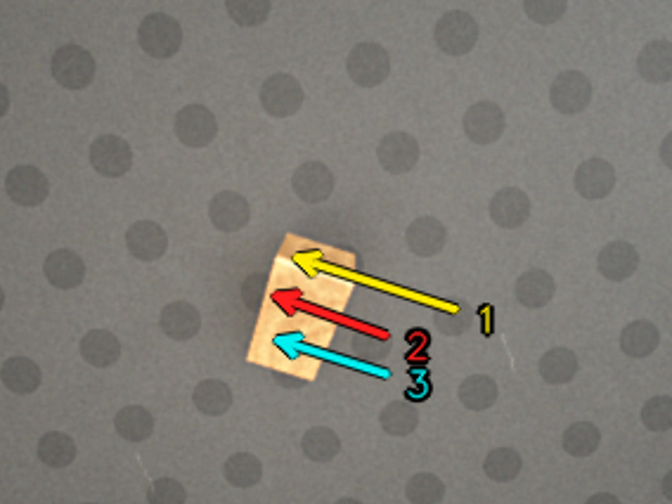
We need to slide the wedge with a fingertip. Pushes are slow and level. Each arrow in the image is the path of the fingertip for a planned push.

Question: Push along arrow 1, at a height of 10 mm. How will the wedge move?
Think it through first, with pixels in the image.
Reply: The push goes from (455, 309) to (297, 257).
In the image, it goes mostly left.
The center of mass is at (304, 298).
The push's line passes above the center of mass.
Pushing left, above the center of mass, turns it counterclockwise.
Answer: It slides, and turns counterclockwise by about 55° (seen from above).
